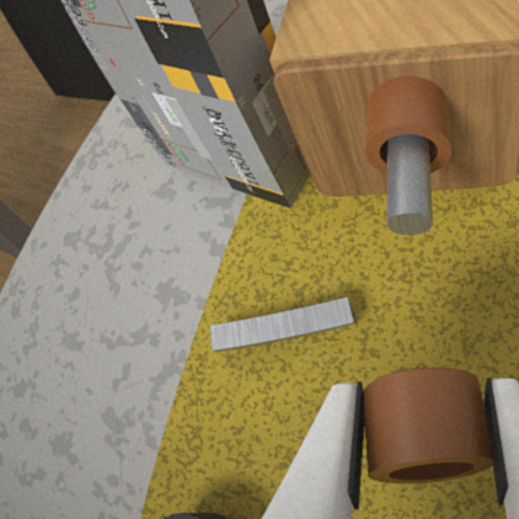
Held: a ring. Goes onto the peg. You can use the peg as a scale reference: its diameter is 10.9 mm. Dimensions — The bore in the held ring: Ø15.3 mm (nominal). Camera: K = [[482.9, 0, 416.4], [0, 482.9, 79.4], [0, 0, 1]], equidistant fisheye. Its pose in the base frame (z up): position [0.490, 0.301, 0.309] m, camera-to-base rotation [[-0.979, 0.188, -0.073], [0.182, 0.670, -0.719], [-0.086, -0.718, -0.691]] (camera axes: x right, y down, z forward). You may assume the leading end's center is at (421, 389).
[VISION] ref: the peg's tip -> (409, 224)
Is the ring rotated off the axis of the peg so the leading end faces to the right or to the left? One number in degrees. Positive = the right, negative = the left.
-4
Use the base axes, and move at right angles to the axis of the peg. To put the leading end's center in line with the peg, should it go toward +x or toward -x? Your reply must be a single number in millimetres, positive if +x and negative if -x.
1.7
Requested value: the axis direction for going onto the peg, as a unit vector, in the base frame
[-0.16, -0.99, 0.00]
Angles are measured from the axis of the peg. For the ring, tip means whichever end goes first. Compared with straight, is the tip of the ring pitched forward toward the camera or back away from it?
The tip is pitched back away from the camera.
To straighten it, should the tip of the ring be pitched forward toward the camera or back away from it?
The tip should be pitched forward toward the camera.
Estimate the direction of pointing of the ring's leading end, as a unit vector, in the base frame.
[-0.06, -0.98, -0.20]
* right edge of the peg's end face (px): (433, 224)
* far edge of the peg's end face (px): (410, 235)
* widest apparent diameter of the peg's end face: 46 px
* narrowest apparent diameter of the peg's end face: 22 px
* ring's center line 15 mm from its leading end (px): (430, 460)
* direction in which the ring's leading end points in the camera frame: [-0.10, -0.52, 0.85]
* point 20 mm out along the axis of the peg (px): (411, 304)
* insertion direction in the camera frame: [-0.02, -0.69, 0.72]
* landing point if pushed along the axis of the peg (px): (416, 221)
